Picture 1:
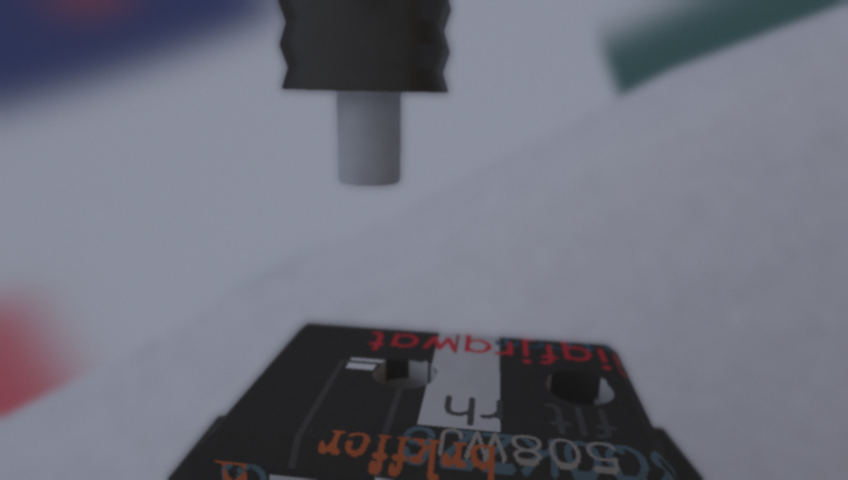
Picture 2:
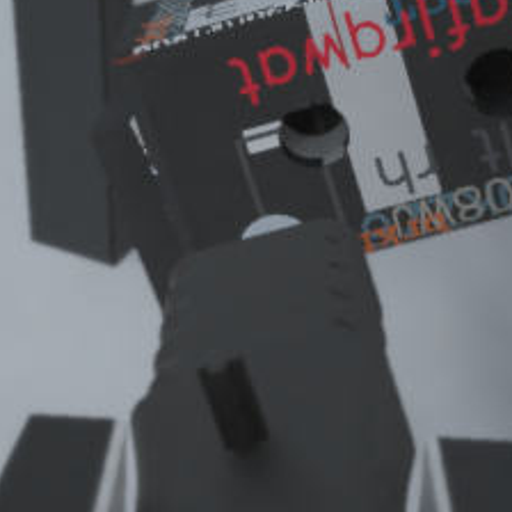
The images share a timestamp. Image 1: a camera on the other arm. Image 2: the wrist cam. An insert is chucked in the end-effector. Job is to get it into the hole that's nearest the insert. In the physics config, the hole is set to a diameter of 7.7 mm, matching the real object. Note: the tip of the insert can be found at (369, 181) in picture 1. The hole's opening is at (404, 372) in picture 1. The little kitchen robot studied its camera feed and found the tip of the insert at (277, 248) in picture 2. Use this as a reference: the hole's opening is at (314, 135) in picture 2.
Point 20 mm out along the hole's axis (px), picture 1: (406, 208)
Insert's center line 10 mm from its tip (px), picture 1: (368, 86)
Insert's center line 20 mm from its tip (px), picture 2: (274, 371)
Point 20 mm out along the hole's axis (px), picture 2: (317, 215)
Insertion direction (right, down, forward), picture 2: [0.03, -0.29, 0.96]
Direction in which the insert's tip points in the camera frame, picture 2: [0.03, -0.29, 0.96]
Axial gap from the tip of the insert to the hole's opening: 0.0229 m
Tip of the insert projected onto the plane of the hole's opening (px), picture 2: (280, 151)
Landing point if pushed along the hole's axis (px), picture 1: (370, 372)
